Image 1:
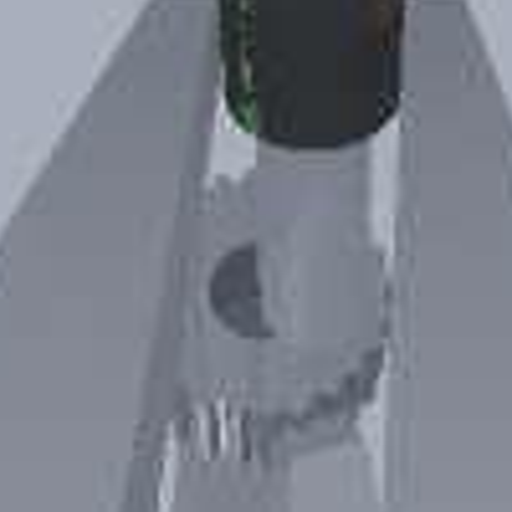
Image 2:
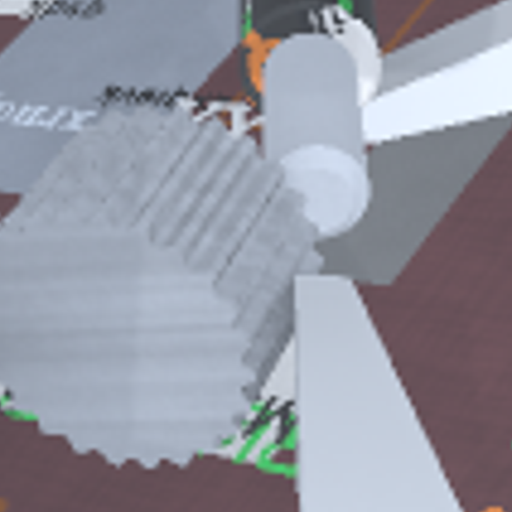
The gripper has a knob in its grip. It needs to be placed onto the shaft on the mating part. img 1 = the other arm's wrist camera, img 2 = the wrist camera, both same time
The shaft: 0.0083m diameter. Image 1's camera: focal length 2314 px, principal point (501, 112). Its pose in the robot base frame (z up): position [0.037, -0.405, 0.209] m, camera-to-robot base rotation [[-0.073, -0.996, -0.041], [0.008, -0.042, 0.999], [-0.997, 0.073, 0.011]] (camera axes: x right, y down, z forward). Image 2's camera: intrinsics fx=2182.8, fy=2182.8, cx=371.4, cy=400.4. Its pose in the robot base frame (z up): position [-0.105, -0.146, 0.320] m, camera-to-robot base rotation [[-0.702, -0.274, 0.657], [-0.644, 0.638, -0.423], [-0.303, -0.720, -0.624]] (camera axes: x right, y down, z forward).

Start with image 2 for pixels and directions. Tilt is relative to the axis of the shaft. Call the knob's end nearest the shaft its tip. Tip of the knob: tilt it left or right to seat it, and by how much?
Left by 20°
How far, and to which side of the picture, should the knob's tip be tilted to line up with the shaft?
20° to the left
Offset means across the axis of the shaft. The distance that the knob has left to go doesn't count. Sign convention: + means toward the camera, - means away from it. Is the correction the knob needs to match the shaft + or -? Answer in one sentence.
The correction is -.
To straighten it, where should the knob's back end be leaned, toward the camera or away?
It should be leaned toward the camera.
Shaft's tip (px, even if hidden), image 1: (314, 318)
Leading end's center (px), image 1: (261, 290)
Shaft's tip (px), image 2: (317, 200)
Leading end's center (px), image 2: (184, 232)
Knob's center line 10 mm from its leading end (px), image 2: (134, 307)
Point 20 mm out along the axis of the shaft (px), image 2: (325, 333)
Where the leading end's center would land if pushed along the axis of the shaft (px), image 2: (186, 187)
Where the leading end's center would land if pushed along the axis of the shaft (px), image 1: (259, 230)
